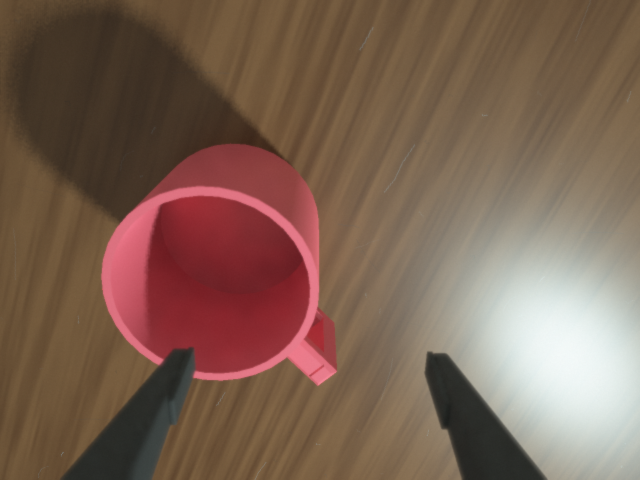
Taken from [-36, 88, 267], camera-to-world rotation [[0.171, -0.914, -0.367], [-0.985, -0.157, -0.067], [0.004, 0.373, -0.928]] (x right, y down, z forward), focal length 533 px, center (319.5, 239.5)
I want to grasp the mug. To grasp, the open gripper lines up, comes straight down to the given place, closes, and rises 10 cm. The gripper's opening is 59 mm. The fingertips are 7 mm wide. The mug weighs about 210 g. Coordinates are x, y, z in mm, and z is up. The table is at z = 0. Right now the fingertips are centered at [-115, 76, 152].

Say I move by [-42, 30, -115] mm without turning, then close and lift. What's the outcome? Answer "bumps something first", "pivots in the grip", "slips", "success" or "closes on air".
bumps something first
